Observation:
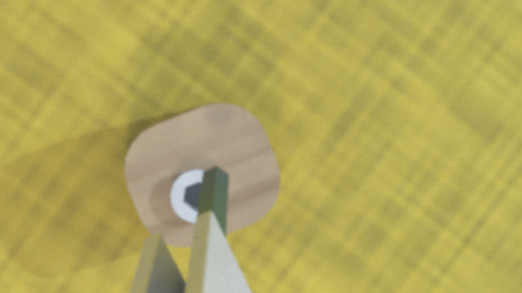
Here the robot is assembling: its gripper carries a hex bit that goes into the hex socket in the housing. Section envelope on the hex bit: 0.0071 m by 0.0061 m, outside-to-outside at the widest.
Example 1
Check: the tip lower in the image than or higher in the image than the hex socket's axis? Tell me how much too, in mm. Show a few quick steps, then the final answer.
Tip at (215, 179), hex socket at (197, 196)
Gap along the axis ≈ 8.1 mm
Pushed straight in, it lands at (213, 176)
Its miss has a component of 19.7 px up in the image
Scale that way ≈ 4.13 px/mm
Offset = 19.7 / 4.13 = 4.8 mm
Answer: Higher, 4.8 mm
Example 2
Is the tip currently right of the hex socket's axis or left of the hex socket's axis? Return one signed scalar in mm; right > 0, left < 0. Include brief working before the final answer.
Tip at (215, 179), hex socket at (197, 196)
Gap along the axis ≈ 8.1 mm
Pushed straight in, it lands at (213, 176)
Its miss has a component of 16.3 px right
Scale that way ≈ 4.15 px/mm
Offset = 16.3 / 4.15 = 3.9 mm
Answer: +3.9
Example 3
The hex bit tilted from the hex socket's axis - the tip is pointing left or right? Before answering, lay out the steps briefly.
Tip at (215, 179)
20 mm back along its center line: (212, 206)
If it were straight, that would be at (221, 188)
The difference has a component of 8.2 px left
At about 4.69 px/mm, that's 8.2 / 4.69 = 1.7 mm
Its tail end leans asin(1.7 / 20) = 5° that way, so its tip points right
Answer: Right
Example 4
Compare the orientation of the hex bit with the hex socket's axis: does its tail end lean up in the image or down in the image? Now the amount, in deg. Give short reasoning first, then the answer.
Tip at (215, 179)
20 mm back along its center line: (212, 206)
If it were straight, that would be at (221, 188)
The difference has a component of 18.3 px down in the image
At about 4.67 px/mm, that's 18.3 / 4.67 = 3.9 mm
Its tail end leans asin(3.9 / 20) = 11° that way, so its tip points up in the image
Answer: Down, 11°
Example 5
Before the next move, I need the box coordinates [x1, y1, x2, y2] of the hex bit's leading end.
[203, 167, 227, 191]
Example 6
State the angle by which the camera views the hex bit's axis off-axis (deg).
16°
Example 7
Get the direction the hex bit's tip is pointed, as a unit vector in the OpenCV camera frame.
[0.00, -0.35, 0.94]
